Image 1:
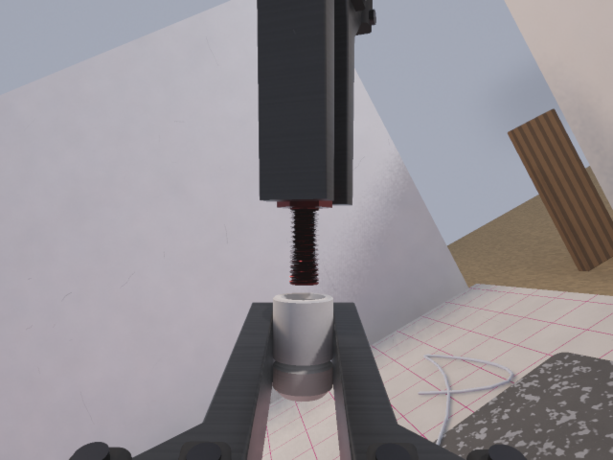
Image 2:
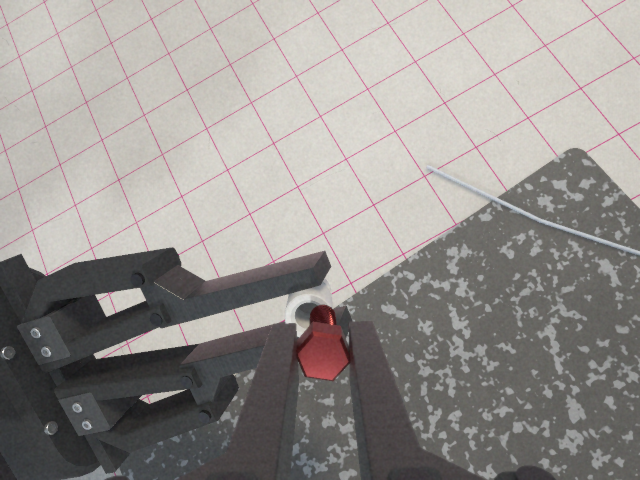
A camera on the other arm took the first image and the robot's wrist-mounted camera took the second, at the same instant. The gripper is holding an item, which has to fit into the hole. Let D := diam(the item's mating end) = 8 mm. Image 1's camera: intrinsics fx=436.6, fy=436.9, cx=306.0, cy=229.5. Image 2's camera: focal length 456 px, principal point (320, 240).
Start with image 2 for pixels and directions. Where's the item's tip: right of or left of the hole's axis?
Right
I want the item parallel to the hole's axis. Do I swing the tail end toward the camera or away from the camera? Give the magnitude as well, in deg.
0.0°
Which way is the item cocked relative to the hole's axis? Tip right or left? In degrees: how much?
0.0°
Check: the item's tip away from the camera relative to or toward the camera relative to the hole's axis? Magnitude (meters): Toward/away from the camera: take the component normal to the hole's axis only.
0.0015 m toward
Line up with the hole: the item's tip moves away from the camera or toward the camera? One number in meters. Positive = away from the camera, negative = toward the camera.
+0.0015
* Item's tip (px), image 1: (304, 284)
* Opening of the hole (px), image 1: (303, 296)
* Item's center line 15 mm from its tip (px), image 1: (304, 226)
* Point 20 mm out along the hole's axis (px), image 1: (303, 216)
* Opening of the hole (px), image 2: (308, 317)
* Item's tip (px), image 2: (322, 316)
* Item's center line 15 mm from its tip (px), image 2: (322, 337)
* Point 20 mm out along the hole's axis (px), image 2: (306, 346)
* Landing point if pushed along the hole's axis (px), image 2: (322, 313)
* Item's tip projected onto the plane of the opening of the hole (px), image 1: (304, 294)
